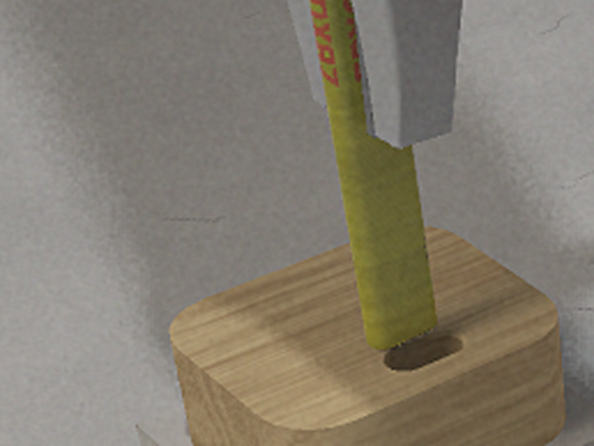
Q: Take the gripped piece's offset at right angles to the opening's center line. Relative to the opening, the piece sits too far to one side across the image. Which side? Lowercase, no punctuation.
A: left
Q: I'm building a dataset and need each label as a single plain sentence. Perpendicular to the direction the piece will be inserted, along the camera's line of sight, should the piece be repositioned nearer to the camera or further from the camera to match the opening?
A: It should be repositioned nearer to the camera.
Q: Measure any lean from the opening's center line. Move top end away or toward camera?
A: away
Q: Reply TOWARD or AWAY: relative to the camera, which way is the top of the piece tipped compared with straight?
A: TOWARD
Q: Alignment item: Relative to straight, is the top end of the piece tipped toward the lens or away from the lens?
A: The top end is tipped 2° toward the lens.
